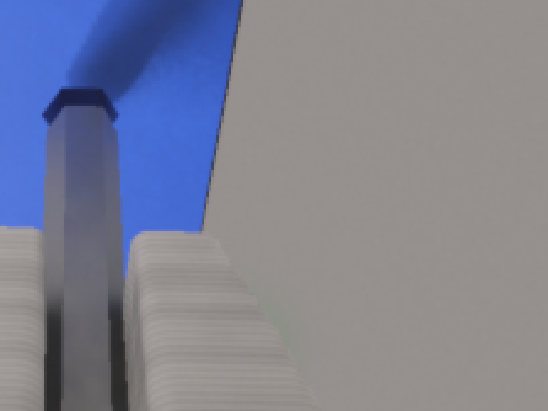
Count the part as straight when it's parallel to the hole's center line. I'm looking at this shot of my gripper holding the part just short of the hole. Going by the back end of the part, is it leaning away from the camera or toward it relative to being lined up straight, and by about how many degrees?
Toward the camera, 2°
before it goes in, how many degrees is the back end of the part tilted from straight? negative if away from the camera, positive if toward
+2°
